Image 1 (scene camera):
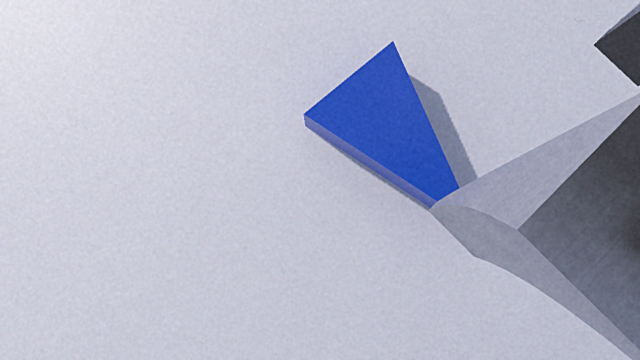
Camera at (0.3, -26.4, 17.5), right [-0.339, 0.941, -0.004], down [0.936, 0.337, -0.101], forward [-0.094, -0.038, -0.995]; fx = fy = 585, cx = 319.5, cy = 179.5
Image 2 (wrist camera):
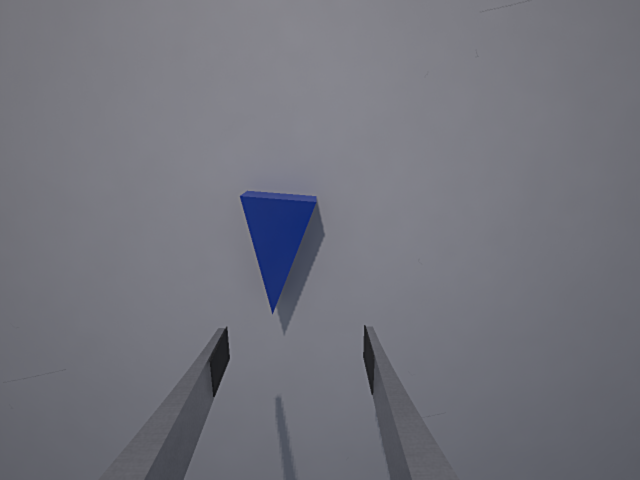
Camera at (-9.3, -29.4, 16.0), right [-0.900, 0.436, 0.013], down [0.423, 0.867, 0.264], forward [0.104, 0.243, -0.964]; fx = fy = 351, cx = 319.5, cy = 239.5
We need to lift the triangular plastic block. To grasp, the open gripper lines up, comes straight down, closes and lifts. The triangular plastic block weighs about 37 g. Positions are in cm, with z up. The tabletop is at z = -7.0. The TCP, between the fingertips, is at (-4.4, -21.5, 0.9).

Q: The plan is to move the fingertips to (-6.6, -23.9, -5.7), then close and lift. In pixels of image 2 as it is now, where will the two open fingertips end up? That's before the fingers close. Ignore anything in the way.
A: (265, 242) and (366, 241)

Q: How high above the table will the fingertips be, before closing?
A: 1.3 cm

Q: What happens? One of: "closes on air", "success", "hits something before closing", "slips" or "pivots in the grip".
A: hits something before closing

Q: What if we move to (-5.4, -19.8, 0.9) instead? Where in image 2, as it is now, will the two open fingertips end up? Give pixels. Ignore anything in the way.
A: (265, 362) and (397, 360)

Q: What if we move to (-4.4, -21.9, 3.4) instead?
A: (210, 368) and (367, 367)

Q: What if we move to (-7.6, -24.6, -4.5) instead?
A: (271, 230) and (380, 230)

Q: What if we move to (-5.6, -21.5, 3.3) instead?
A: (241, 362) and (398, 360)

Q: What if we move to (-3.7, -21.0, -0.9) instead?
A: (231, 337) and (352, 336)

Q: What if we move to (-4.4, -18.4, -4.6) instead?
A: (272, 334) and (371, 333)

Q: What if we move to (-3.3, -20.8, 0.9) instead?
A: (217, 363) and (350, 362)
